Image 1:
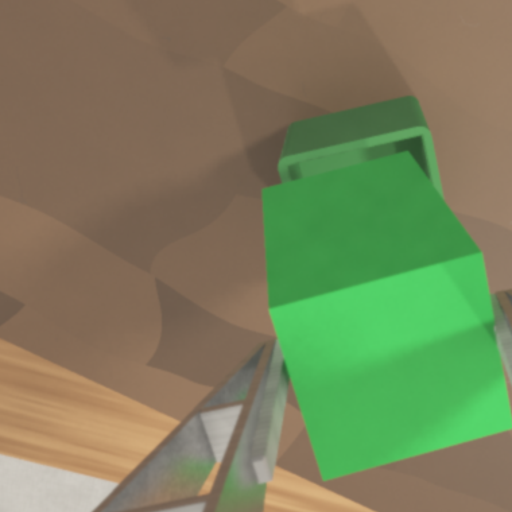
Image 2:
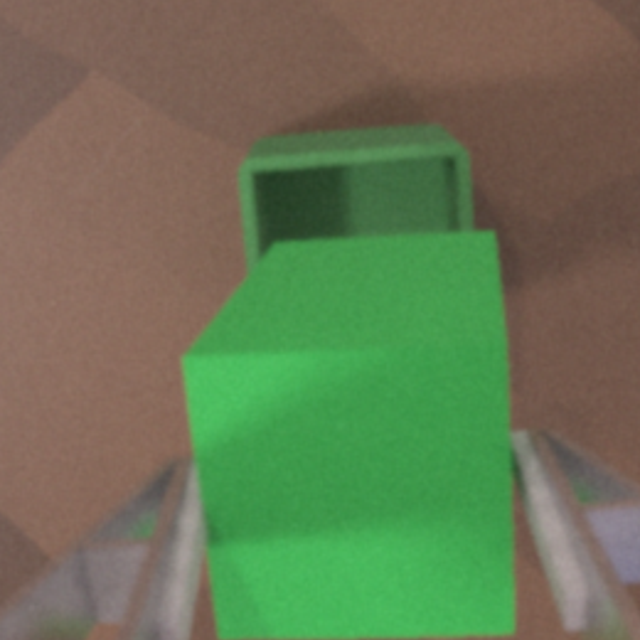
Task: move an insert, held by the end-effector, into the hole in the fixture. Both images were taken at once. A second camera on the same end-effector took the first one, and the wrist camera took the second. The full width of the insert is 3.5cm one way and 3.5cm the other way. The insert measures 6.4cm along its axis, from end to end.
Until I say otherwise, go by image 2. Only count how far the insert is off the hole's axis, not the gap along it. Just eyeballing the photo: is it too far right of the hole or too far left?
It's too far right.
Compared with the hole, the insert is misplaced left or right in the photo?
Right
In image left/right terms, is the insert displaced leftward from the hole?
No
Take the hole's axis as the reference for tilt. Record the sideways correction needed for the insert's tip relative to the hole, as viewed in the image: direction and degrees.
Left, 6.6°
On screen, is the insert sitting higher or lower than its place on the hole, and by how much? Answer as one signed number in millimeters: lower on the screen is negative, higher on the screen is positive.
-6.4 mm
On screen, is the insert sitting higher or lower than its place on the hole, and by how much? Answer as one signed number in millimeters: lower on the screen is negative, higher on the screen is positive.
-6.4 mm
